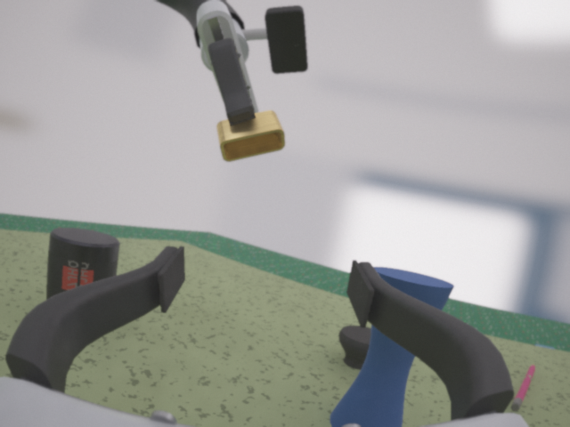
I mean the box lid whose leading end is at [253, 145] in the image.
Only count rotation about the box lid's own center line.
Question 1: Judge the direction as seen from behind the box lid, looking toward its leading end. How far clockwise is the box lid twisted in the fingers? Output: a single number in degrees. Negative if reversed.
-7
